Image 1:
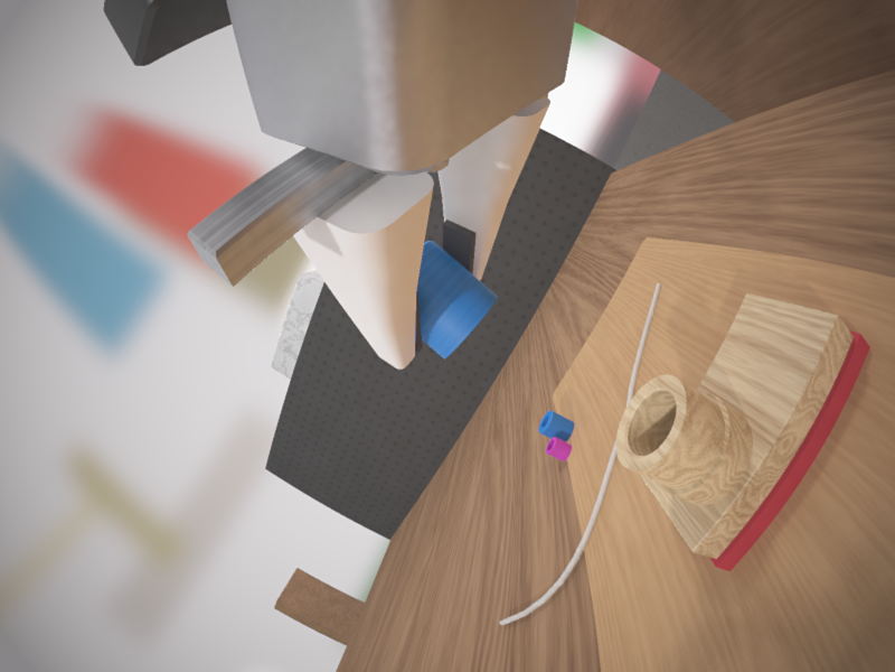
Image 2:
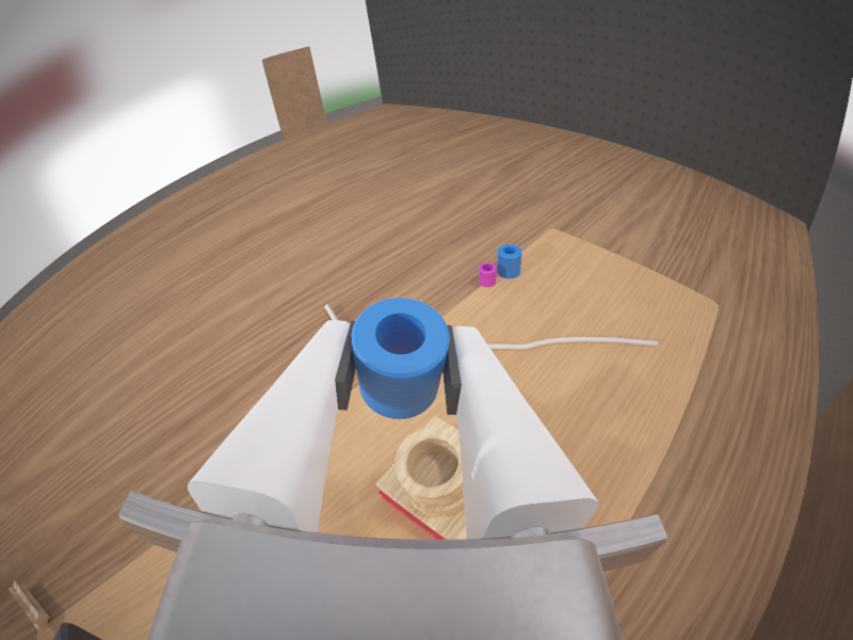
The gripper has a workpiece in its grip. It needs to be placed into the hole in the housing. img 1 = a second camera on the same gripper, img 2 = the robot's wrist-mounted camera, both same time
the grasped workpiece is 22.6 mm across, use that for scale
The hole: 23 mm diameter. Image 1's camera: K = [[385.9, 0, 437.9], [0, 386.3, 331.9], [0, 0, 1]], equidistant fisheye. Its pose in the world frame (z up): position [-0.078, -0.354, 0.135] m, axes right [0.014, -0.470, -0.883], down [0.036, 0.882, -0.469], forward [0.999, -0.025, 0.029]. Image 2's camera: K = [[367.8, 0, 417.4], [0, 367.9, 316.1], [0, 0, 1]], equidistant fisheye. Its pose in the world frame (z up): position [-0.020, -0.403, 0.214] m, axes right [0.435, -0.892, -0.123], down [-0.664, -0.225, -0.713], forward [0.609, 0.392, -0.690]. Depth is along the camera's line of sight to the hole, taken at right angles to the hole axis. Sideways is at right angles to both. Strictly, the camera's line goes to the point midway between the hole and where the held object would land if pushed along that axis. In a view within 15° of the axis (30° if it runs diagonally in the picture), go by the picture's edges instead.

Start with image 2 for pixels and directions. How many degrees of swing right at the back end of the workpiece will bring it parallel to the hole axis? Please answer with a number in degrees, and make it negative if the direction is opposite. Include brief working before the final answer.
Leading end at x=399, y=382
20 mm back along its center line: x=400, y=343
If it were straight, that would be at x=381, y=338
The difference has a component of 15.9 px right
At about 4.18 px/mm, that's 15.9 / 4.18 = 3.8 mm
Its back end leans asin(3.8 / 20) = 11° that way, so its leading end points left
So: -11

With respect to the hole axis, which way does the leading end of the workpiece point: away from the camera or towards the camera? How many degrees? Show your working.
Leading end at x=399, y=382
20 mm back along its center line: x=400, y=343
If it were straight, that would be at x=381, y=338
The difference has a component of 9.3 px towards the camera
At about 3.16 px/mm, that's 9.3 / 3.16 = 2.9 mm
Its back end leans asin(2.9 / 20) = 8° that way, so its leading end points away from the camera
So: 8° away

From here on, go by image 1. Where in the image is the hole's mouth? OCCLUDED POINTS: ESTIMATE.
x=649, y=421

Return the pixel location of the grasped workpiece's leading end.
x=470, y=327

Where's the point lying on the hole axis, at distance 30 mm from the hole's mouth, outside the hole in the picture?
x=577, y=383

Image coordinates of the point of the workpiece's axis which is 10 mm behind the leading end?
x=443, y=303

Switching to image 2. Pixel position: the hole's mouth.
x=432, y=461

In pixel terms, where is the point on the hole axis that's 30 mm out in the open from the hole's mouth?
x=420, y=434

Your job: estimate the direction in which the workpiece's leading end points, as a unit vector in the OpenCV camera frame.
[-0.06, 0.62, 0.78]

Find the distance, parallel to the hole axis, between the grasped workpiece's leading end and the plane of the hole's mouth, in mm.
66.0 mm

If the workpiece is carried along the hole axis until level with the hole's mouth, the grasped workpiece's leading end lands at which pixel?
x=432, y=461

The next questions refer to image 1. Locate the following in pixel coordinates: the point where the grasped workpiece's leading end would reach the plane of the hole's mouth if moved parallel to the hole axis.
x=648, y=421

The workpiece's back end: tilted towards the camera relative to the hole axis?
no

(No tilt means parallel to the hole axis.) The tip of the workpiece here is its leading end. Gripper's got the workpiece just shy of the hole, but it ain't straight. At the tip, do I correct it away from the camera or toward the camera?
Away
